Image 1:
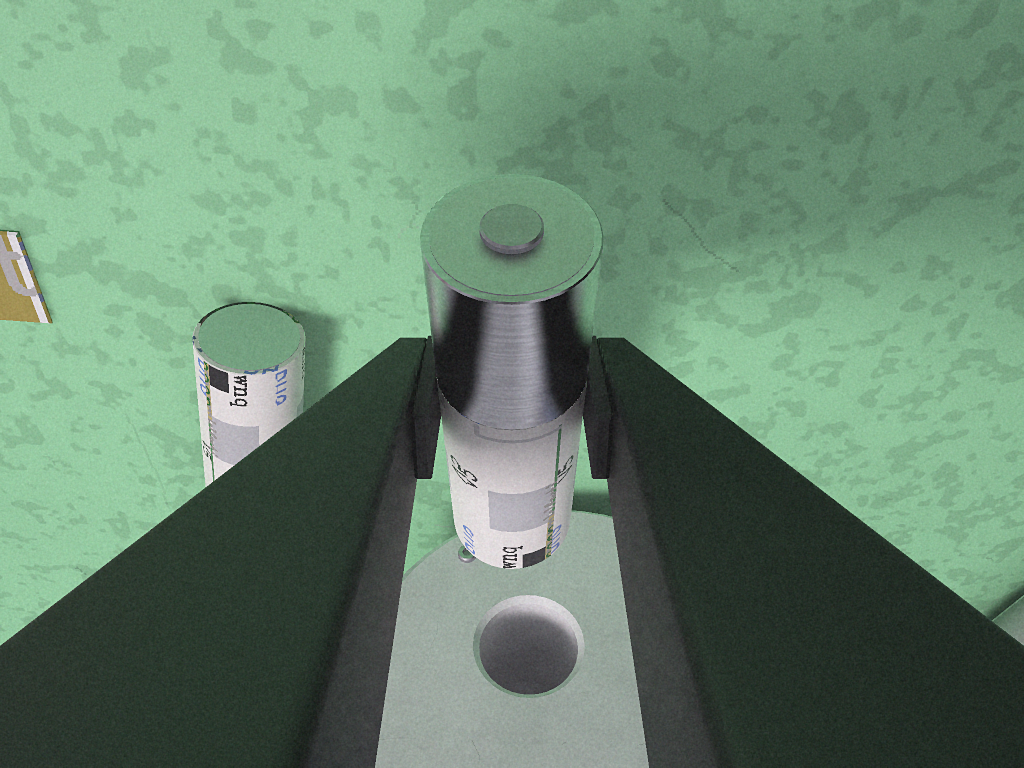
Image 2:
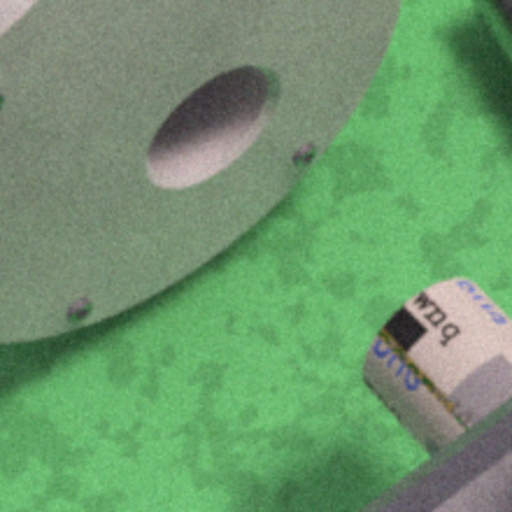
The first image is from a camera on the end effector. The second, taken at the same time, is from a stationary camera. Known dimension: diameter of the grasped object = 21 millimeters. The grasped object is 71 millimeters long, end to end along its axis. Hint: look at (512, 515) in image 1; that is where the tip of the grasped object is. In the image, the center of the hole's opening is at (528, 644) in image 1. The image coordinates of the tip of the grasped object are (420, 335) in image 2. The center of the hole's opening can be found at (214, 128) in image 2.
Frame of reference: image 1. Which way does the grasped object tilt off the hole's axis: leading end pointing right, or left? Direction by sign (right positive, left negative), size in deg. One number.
0

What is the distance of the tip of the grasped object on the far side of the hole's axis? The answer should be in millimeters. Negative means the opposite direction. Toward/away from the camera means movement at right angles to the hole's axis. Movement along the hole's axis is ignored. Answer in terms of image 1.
1.5

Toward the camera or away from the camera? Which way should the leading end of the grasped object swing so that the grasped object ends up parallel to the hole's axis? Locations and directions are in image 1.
toward

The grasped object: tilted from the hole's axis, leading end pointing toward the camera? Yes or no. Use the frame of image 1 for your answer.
no
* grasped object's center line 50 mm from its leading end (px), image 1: (511, 342)
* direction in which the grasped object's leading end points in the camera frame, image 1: [0.00, 0.59, 0.81]
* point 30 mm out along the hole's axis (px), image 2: (339, 273)
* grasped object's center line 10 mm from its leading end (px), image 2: (465, 381)
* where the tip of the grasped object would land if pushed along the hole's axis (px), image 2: (235, 120)
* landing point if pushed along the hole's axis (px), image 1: (512, 637)

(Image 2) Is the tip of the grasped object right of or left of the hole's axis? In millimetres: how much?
right, 3.1 mm
